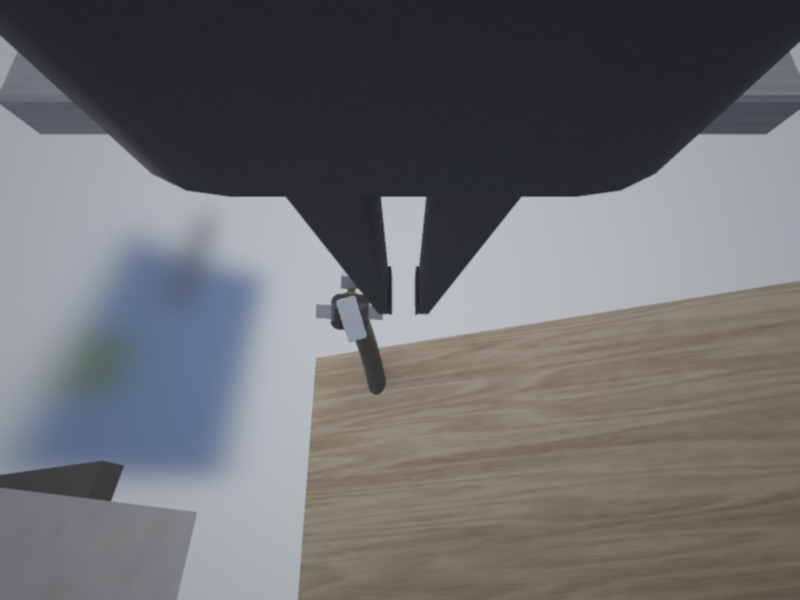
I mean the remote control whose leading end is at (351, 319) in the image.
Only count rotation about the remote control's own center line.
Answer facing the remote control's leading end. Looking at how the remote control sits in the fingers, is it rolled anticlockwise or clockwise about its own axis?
anticlockwise
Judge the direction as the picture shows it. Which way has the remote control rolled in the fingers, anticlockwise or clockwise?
anticlockwise
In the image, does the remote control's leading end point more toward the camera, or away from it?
toward
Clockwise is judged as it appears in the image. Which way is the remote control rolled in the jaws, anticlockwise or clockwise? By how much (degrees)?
anticlockwise, 18°
